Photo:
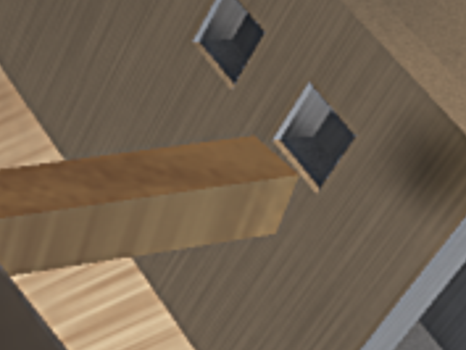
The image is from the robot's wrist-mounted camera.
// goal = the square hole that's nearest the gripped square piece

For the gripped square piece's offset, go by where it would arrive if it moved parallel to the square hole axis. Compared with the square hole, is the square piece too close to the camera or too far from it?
Too close

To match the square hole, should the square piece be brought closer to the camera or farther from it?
Farther

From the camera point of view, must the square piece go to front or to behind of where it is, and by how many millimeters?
To behind, 4 mm

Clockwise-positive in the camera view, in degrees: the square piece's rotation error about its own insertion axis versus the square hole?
-10°

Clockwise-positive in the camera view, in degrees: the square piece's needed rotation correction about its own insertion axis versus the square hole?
10°

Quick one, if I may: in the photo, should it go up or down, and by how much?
Up, 4 mm

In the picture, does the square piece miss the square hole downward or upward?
It misses downward in the picture.
